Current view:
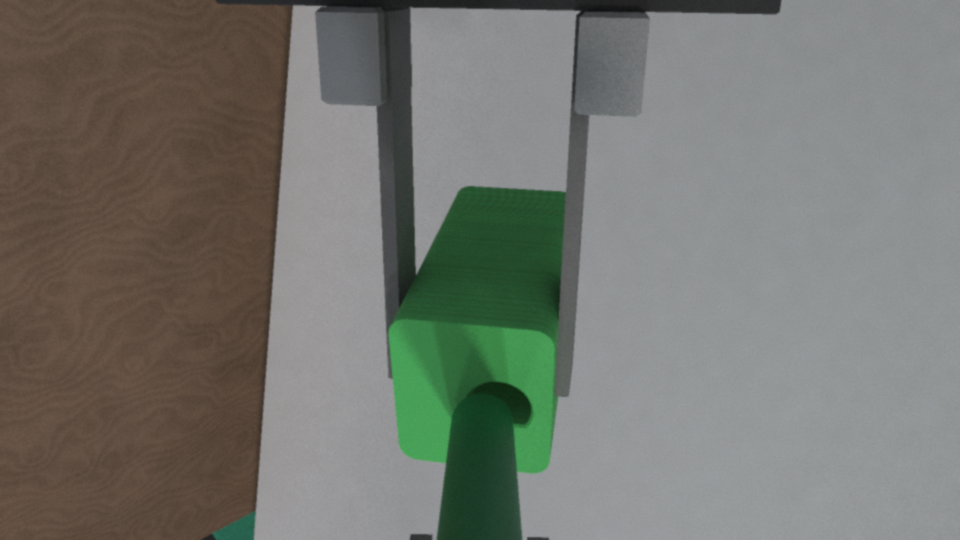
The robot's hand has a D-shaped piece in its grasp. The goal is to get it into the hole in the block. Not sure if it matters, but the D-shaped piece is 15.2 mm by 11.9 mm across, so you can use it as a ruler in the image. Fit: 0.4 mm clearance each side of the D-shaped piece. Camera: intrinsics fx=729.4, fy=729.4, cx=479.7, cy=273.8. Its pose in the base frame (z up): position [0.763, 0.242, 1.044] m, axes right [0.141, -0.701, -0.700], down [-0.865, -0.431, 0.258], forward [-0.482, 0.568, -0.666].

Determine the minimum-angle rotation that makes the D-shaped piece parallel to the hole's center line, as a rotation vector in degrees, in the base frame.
[-7, -15, -11]

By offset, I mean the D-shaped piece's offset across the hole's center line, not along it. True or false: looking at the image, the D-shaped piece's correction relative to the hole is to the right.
True

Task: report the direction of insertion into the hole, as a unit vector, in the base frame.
[0.05, 0.57, -0.82]
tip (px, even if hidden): (482, 421)

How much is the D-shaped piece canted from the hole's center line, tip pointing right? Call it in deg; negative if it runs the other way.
-5.7

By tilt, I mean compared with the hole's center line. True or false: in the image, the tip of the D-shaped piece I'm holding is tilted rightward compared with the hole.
False
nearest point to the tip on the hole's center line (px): (497, 415)

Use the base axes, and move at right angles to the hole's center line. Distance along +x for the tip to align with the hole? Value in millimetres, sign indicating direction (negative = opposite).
3

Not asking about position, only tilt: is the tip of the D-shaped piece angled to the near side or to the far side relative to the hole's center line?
far side
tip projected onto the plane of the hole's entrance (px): (483, 414)
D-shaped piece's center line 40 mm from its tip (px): (480, 508)
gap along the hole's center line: 3 mm
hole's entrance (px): (498, 409)

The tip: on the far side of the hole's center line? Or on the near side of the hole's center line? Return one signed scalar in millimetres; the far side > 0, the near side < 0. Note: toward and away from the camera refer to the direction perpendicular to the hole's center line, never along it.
3

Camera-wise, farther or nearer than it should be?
Farther
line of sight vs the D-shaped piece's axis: 23.8 degrees
